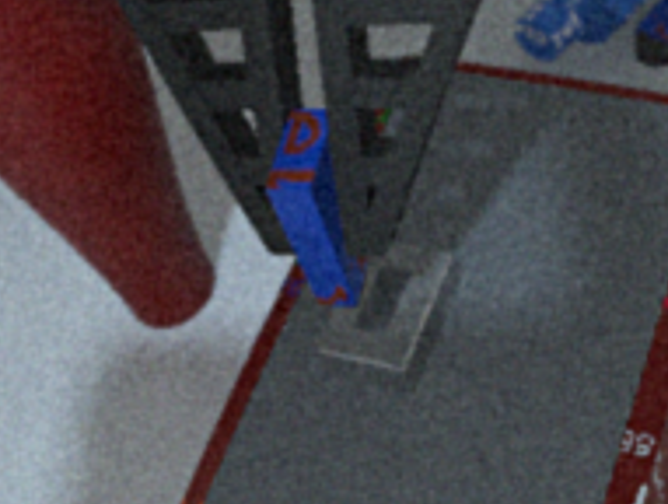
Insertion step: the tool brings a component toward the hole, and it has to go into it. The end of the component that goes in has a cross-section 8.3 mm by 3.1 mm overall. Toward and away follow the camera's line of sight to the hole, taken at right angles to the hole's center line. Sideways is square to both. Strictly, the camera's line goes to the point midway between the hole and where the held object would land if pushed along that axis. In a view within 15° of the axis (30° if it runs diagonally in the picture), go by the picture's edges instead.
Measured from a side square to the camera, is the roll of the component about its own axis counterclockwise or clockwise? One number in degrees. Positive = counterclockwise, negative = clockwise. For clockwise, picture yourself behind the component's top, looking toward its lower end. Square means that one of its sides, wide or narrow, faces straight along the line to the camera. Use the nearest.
-30
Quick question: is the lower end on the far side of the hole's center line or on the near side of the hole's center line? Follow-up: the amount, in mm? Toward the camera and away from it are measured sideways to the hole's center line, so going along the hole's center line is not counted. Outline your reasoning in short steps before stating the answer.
Lower end at (357, 291), hole at (383, 299)
Gap along the axis ≈ 7.2 mm
Pushed straight in, it lands at (371, 324)
Its miss has a component of 18.4 px to the near side
Scale that way ≈ 6.61 px/mm
Offset = 18.4 / 6.61 = 2.8 mm
So: 2.8 mm to the near side
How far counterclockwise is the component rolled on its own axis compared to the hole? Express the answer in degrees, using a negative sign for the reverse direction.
11
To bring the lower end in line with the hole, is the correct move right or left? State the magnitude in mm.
2.5 mm right
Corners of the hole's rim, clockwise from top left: (382, 265), (412, 271), (385, 335), (353, 328)
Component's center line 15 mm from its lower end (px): (325, 211)
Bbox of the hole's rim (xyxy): [353, 265, 412, 335]
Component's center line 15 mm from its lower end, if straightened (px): (324, 211)
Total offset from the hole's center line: 3.8 mm
